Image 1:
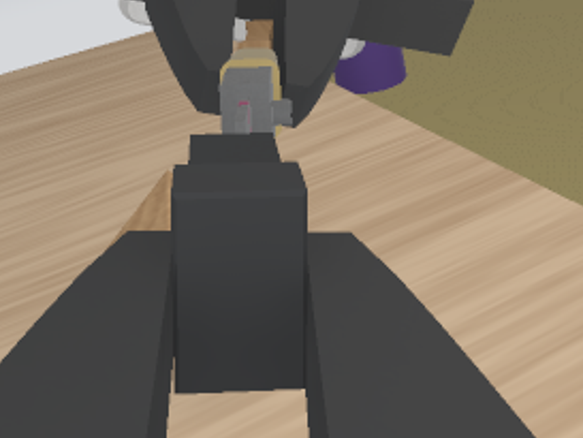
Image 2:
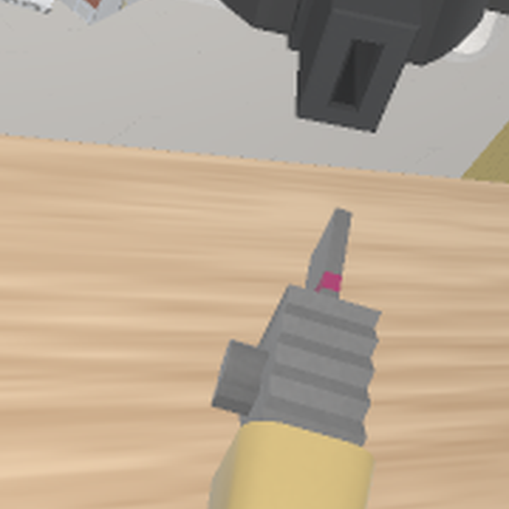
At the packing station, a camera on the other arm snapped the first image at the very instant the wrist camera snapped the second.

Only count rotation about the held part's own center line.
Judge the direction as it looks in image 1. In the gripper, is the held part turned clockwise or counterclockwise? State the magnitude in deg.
14° counterclockwise
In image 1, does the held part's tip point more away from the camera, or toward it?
toward
